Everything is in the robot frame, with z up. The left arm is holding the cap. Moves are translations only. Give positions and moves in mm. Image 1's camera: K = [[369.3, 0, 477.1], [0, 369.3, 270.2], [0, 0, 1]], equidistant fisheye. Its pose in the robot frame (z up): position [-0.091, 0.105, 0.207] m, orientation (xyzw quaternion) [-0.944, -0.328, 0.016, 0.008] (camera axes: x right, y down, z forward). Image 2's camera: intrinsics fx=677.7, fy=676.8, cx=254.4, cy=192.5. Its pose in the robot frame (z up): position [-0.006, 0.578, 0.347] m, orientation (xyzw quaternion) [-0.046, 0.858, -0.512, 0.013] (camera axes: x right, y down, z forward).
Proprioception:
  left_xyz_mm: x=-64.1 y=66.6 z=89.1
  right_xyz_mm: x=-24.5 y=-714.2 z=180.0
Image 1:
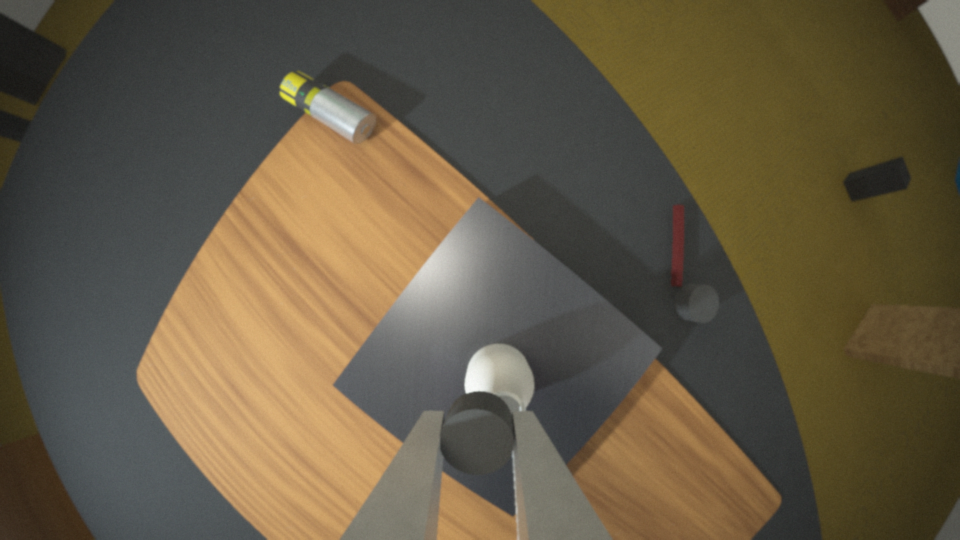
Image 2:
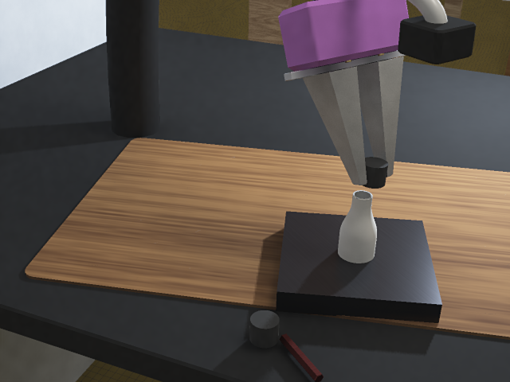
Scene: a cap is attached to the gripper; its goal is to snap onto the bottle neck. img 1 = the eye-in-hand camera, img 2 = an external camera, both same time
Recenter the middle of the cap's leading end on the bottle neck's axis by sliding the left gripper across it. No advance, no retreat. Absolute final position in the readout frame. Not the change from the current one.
x=-57.2 y=71.3 z=89.1
